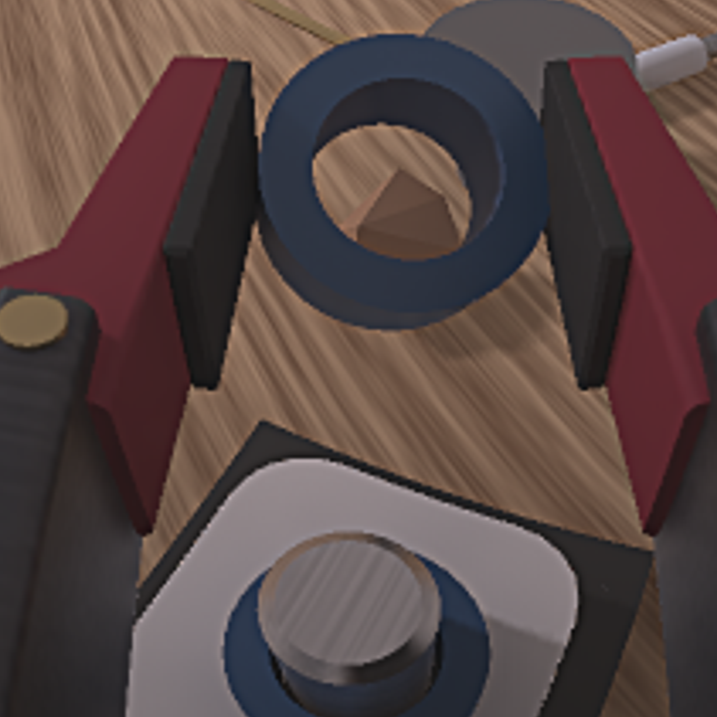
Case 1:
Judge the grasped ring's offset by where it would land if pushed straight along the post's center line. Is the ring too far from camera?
Yes

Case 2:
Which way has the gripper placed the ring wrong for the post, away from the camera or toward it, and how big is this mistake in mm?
Away from the camera, 39.7 mm.

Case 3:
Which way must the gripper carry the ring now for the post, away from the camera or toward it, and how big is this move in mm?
Toward the camera, 39.7 mm.

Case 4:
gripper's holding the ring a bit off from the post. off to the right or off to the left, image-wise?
to the right

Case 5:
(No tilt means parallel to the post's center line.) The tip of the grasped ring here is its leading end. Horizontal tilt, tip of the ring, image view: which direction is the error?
Left

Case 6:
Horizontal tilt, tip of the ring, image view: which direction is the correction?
Right

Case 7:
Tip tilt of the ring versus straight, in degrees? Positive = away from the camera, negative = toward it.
+28°

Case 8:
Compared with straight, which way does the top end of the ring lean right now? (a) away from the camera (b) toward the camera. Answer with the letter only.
b

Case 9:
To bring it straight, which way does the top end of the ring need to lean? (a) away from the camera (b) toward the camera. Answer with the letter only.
a
